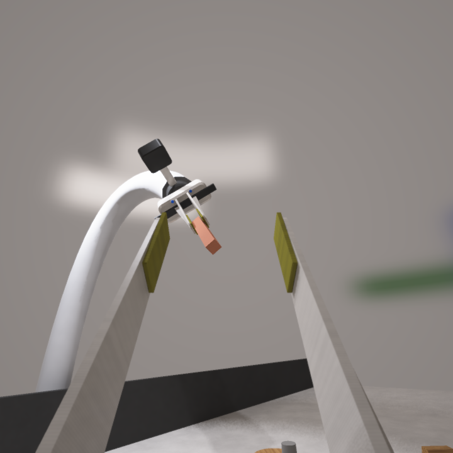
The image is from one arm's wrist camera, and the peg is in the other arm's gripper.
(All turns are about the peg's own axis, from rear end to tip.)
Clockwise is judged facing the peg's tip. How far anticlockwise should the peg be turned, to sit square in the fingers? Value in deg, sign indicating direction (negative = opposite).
-11

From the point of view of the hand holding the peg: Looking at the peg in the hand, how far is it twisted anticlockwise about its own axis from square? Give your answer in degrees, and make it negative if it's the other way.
-11

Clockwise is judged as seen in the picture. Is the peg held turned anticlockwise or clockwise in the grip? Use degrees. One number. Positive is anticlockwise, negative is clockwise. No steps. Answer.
11
